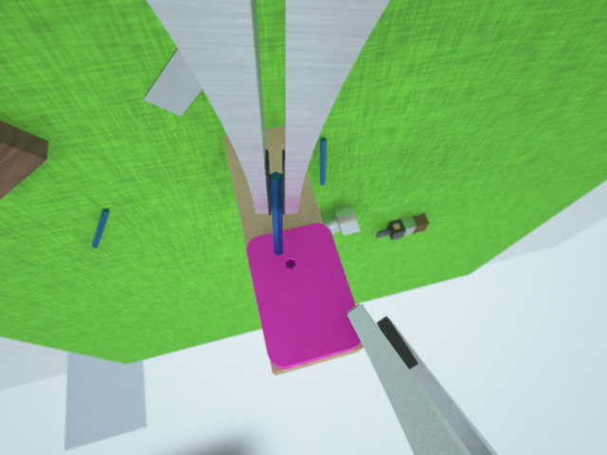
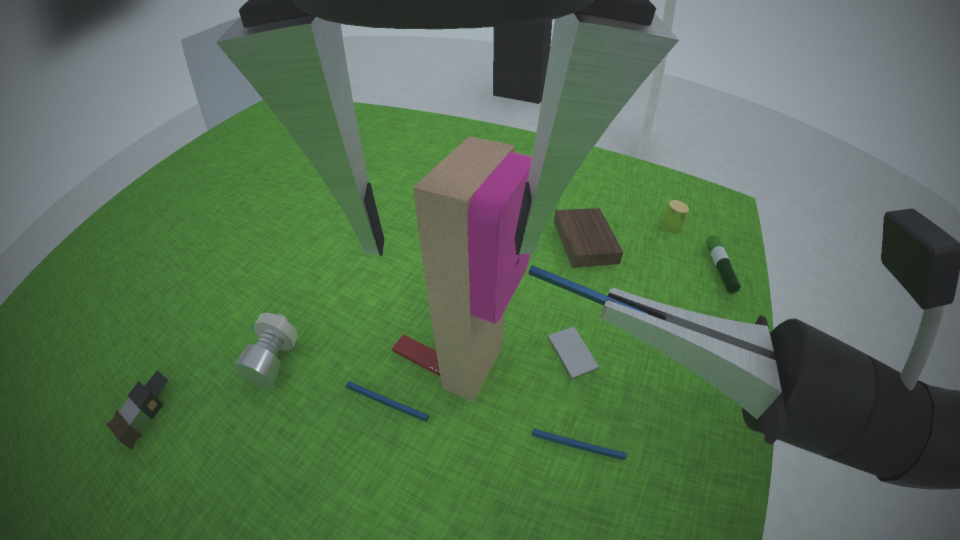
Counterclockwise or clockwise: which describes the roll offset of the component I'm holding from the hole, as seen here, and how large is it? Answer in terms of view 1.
Clockwise, 9.6°.
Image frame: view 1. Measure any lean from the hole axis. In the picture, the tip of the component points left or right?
left
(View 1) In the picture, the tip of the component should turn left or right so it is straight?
right
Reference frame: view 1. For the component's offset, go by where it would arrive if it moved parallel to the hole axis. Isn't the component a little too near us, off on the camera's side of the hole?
No
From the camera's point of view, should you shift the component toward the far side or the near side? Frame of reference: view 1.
The near side
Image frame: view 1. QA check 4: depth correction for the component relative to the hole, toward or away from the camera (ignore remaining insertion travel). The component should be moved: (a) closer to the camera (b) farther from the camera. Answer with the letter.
a
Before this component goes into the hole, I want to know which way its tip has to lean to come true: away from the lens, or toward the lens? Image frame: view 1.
Away from the lens
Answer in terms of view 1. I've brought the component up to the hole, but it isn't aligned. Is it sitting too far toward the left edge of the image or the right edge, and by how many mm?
The left edge, 7.1 mm
